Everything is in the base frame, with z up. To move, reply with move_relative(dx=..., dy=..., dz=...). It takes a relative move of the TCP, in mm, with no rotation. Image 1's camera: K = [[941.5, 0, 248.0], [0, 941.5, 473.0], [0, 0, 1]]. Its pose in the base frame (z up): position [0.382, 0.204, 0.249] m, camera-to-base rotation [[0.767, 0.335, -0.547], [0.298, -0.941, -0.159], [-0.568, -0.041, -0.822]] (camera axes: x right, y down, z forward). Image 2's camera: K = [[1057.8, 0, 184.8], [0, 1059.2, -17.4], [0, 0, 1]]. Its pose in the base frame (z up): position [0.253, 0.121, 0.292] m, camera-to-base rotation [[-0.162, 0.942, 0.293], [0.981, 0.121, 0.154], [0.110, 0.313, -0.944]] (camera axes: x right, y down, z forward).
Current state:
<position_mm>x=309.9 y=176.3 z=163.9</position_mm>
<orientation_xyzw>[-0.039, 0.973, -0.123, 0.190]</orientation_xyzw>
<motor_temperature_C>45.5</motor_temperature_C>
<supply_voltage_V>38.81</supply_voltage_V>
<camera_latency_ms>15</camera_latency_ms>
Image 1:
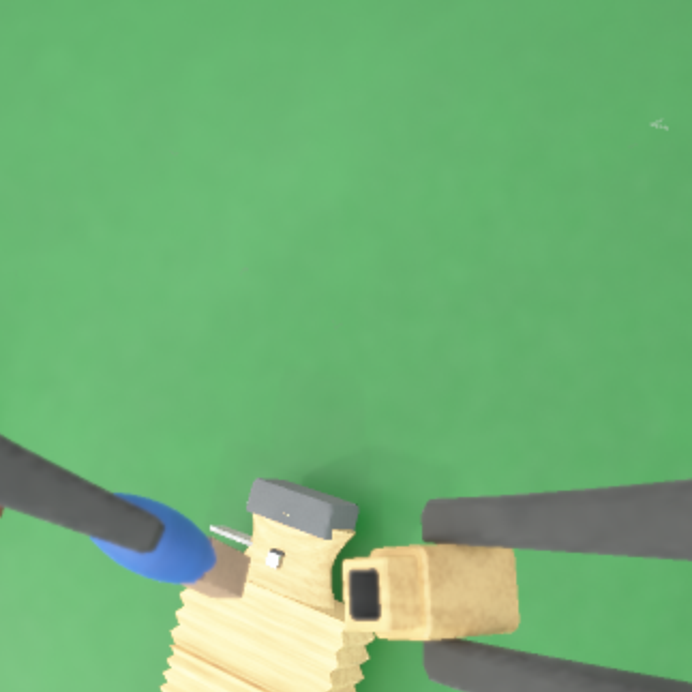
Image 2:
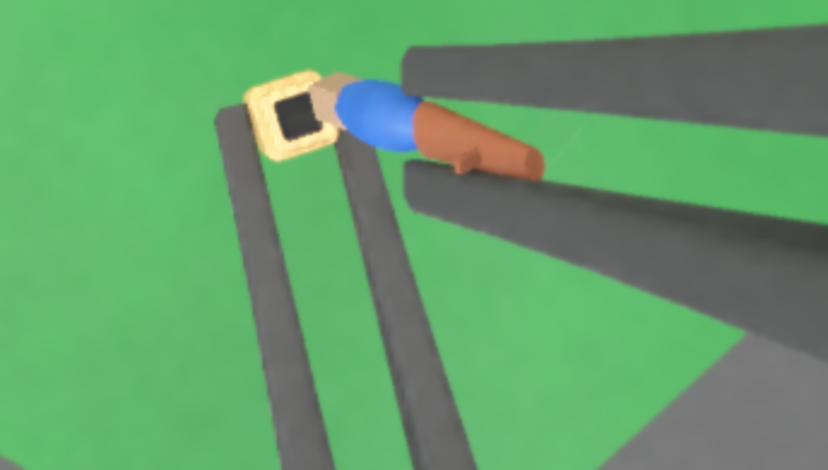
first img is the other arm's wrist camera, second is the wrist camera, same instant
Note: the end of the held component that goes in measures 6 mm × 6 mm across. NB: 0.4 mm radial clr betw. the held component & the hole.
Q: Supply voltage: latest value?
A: 38.81 V
